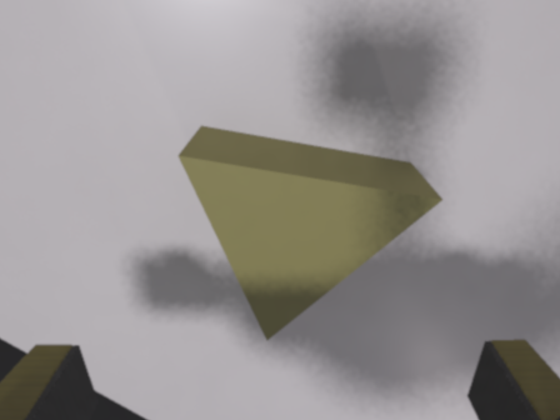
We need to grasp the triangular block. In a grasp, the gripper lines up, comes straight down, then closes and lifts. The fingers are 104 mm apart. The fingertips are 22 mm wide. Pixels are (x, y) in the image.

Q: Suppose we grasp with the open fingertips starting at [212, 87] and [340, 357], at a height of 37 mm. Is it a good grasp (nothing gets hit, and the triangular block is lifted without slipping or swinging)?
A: No.
